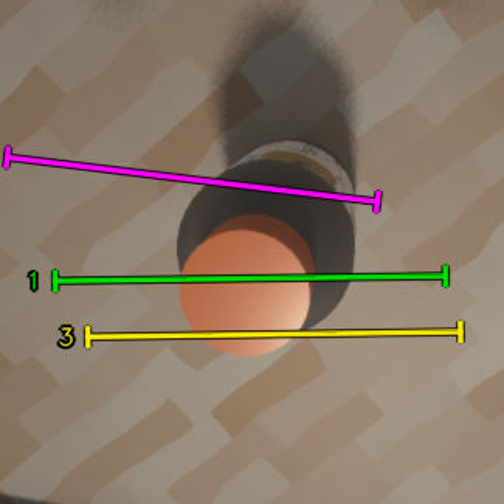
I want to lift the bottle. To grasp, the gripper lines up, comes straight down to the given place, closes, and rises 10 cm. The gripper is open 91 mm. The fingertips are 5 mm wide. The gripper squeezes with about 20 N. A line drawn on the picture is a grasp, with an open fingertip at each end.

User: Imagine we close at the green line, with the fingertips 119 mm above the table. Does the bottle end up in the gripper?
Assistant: Yes
